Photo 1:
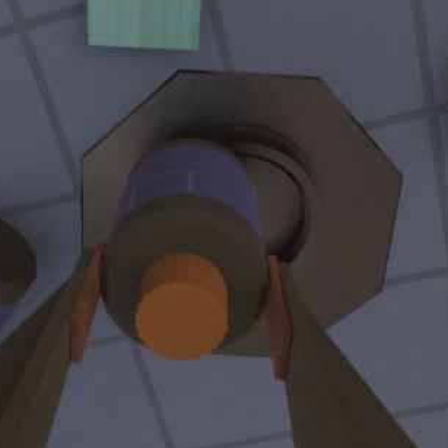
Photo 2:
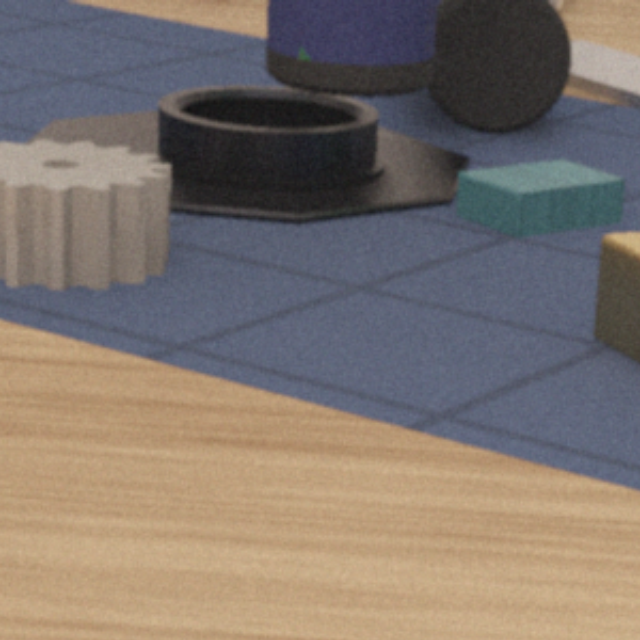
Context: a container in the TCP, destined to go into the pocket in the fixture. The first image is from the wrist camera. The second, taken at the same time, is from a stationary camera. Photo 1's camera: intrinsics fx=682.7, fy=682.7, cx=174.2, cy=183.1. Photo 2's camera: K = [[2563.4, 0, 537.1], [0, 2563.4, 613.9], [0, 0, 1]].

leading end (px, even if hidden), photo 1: [189, 198]
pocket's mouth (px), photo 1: [238, 221]
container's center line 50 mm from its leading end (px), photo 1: [183, 291]
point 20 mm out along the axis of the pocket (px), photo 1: [241, 253]
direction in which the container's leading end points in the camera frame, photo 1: [0.05, -0.38, 0.92]
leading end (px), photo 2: [348, 82]
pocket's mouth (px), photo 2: [269, 108]
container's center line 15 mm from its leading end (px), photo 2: [351, 14]
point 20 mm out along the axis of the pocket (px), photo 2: [272, 17]
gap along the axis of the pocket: 6.5 mm
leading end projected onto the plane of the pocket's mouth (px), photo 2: [347, 111]
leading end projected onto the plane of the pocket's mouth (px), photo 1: [190, 189]
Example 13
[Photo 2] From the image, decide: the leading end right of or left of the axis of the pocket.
right
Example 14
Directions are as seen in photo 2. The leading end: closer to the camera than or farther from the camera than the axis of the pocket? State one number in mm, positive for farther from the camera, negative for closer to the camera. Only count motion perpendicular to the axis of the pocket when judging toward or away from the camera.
1.3
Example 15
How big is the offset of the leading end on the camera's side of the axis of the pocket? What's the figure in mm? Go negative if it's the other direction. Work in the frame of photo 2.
-1.3
